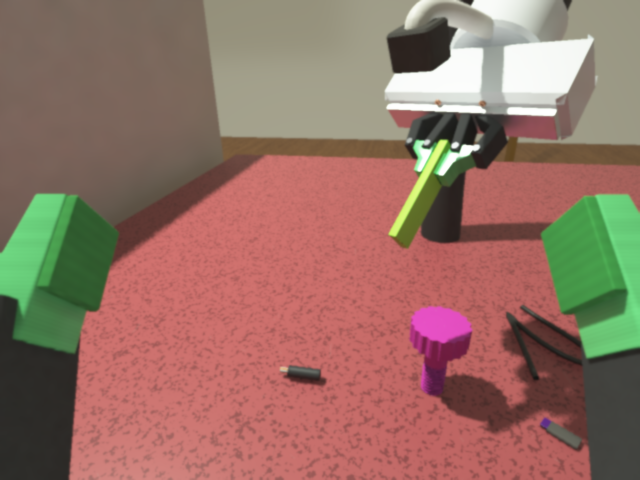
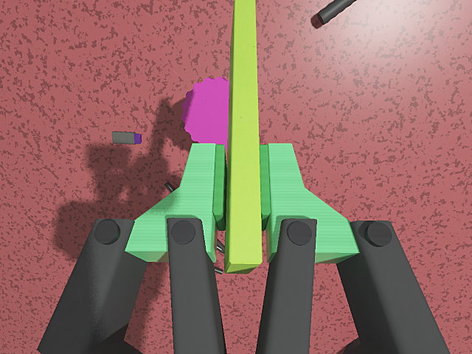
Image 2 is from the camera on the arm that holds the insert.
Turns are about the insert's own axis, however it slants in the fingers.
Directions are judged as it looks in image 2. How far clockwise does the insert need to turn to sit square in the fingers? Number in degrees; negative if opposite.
-6

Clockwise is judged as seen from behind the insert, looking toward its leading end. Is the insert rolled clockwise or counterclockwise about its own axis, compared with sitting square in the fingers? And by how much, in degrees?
clockwise, 6°

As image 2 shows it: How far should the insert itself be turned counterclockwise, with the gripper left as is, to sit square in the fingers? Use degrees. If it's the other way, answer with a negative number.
+6

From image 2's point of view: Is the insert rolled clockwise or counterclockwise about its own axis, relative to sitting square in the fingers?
clockwise
